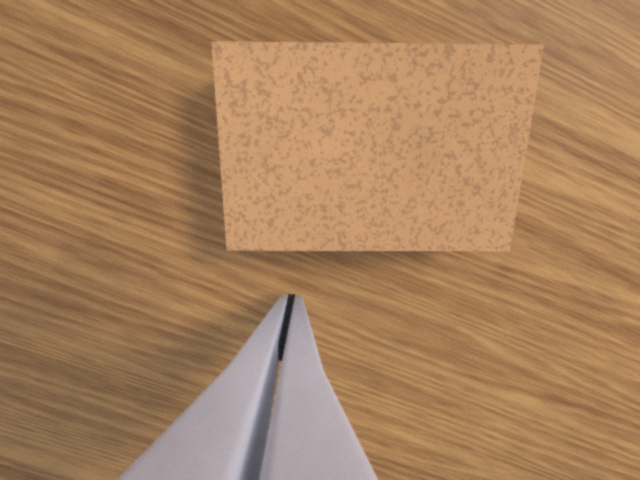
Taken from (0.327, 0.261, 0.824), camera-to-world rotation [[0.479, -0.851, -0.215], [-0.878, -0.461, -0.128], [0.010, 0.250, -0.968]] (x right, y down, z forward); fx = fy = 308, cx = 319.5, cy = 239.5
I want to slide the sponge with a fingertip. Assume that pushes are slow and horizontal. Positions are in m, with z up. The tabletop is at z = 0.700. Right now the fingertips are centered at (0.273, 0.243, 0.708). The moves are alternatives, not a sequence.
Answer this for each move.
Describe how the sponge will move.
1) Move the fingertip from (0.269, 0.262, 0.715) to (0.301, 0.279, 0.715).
It slides, and turns clockwise by about 15° (seen from above).
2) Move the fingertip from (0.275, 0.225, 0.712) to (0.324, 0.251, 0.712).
It slides, and turns clockwise by about 10° (seen from above).
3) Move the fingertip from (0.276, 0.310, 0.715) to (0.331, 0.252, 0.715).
It slides along with almost no turn.
